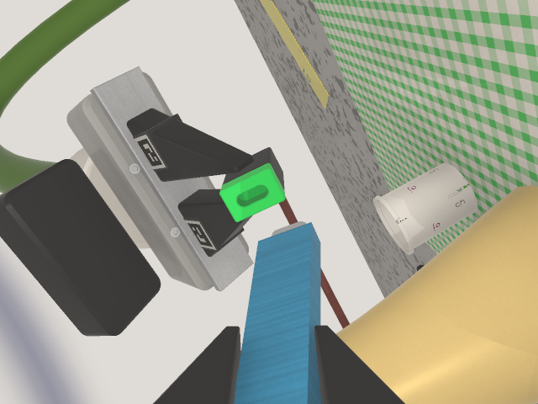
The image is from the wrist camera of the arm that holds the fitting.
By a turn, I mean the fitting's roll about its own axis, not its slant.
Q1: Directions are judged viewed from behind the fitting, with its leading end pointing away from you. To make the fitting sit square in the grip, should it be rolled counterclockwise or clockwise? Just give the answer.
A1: clockwise
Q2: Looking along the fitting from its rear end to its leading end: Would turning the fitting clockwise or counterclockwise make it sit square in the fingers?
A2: clockwise
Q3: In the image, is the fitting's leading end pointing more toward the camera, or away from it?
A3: away
